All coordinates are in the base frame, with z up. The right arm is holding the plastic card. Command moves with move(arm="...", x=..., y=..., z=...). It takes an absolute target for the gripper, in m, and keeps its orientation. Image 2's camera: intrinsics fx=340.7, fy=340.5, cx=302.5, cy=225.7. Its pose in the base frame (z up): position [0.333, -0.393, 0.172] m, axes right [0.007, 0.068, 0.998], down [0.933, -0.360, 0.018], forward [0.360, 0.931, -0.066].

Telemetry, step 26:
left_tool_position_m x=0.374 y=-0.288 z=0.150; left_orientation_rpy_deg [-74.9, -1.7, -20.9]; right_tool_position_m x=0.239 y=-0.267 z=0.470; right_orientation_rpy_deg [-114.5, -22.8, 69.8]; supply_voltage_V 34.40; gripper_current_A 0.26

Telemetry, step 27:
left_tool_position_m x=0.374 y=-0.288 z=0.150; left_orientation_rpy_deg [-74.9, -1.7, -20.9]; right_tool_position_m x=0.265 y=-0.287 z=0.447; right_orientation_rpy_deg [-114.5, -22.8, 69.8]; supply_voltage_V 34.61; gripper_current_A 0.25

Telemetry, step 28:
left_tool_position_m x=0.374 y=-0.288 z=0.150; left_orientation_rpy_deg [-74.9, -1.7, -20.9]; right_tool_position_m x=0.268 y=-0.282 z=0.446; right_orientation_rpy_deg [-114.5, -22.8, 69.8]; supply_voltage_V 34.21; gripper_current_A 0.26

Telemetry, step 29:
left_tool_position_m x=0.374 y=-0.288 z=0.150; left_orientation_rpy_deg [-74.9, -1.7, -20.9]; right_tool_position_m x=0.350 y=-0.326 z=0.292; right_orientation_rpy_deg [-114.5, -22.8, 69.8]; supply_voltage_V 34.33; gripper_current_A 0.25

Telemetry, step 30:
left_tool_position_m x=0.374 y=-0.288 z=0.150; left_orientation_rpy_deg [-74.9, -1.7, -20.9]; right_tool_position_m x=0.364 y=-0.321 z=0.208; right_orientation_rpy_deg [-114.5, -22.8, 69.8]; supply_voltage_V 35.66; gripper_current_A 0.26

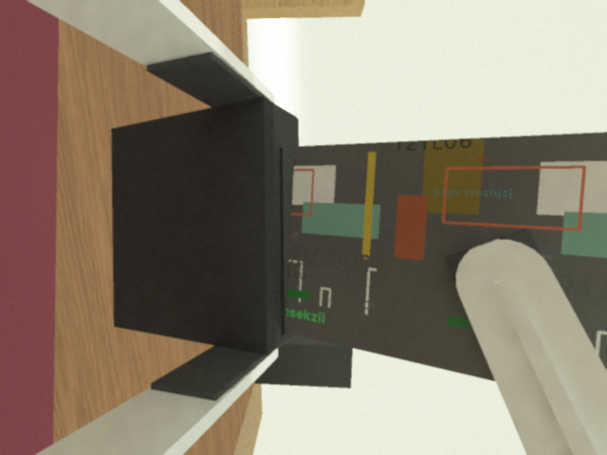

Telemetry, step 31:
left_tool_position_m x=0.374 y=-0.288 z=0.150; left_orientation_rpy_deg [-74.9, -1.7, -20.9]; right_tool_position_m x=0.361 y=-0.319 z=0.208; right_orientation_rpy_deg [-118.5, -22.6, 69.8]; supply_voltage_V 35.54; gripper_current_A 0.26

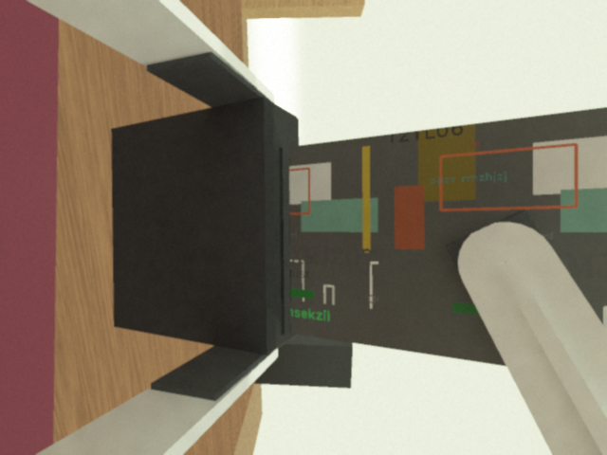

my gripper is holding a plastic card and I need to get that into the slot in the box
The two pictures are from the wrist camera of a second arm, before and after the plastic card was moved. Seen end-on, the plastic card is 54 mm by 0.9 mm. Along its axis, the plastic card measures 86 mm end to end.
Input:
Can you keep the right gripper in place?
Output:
move(arm="right", x=0.361, y=-0.319, z=0.208)
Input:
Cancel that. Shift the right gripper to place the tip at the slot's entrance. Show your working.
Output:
Now at x=0.361 y=-0.319 z=0.208
Move by x=0.001 y=0.001 z=-0.003
x: 0.361 + 0.001 = 0.362
y: -0.319 + 0.001 = -0.318
z: 0.208 - 0.003 = 0.205
Answer: move(arm="right", x=0.362, y=-0.318, z=0.205)
